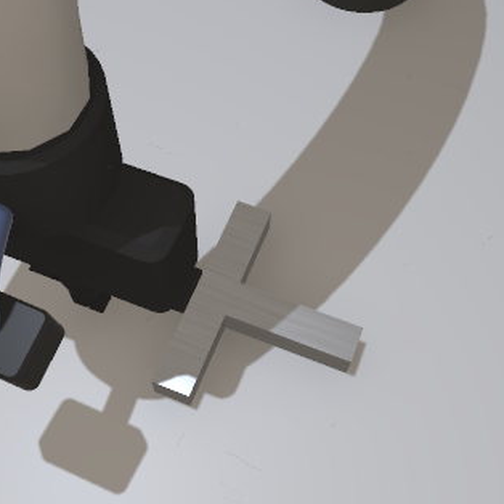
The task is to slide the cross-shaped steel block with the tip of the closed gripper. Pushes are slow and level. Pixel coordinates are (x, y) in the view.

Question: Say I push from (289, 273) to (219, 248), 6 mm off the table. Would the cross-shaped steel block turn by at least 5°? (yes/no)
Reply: yes
